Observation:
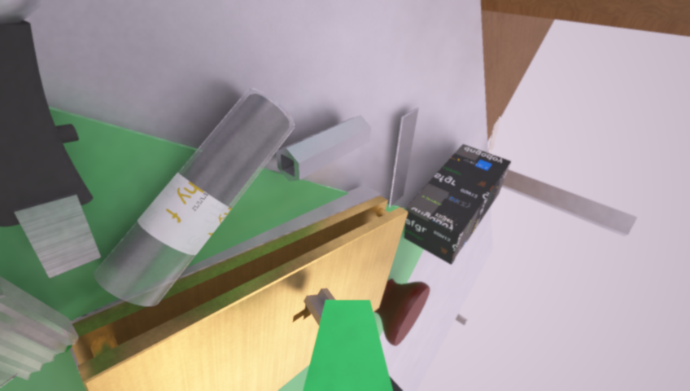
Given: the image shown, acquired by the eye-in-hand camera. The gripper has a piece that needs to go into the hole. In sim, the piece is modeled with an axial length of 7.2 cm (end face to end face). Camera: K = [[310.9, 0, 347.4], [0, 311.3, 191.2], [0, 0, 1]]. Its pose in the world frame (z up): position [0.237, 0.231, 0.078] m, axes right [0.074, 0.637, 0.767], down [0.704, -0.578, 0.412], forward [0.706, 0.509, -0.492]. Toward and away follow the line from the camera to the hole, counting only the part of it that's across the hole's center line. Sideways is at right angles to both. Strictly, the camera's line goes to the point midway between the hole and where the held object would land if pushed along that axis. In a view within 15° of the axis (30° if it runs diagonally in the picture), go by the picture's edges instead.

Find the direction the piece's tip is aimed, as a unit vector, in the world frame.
[0.07, 0.27, -0.96]

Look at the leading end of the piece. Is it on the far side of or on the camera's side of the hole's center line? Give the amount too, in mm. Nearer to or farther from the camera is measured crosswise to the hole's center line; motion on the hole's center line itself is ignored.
9.2 mm to the camera's side

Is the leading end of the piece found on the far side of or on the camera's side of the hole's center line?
Camera's side

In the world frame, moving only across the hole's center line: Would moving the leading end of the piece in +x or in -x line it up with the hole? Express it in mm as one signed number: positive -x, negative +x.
-10.4

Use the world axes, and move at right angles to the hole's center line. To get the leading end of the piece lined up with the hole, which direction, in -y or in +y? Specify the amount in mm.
5.0 mm -y

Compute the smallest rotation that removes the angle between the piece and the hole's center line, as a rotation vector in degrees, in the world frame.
[-11, 2, 0]

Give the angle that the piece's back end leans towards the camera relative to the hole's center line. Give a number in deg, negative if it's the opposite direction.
4.2

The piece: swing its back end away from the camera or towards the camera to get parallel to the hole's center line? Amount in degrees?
4.2° away

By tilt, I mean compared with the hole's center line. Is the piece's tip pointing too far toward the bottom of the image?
No

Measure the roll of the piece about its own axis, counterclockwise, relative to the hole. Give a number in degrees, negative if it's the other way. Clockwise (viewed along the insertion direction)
-19.7

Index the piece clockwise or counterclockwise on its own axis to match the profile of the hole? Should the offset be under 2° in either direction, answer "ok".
Counterclockwise

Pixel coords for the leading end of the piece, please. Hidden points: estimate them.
(313, 297)

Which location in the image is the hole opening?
(302, 312)

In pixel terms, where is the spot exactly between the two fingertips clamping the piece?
(347, 337)

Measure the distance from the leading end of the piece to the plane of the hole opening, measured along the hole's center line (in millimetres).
3.6

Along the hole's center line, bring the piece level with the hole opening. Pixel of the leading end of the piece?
(307, 291)

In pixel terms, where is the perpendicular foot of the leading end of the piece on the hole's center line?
(308, 319)

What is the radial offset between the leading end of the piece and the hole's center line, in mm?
11.5
